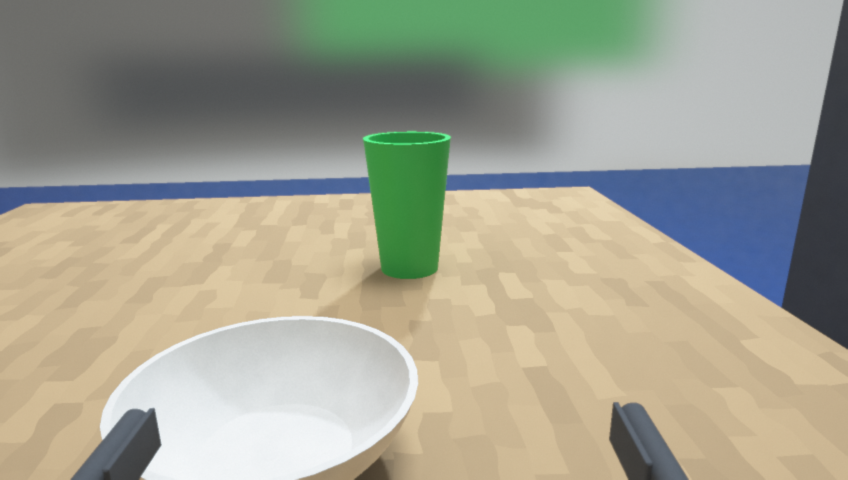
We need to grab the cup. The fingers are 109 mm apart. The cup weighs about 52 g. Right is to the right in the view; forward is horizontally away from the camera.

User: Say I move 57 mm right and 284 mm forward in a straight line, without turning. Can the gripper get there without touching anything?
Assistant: No
